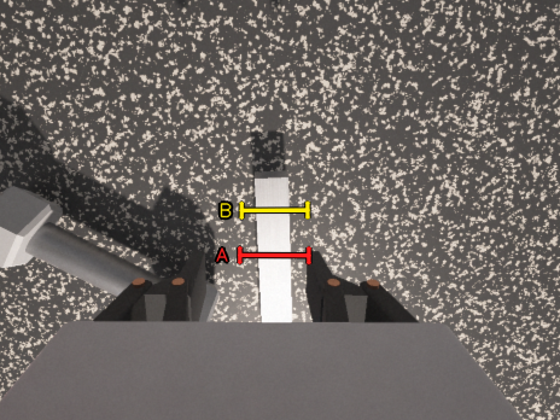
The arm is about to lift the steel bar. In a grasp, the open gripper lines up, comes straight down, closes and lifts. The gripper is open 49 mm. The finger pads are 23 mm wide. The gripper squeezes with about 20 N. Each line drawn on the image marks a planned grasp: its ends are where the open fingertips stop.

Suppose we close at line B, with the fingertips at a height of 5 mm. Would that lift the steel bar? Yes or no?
Yes
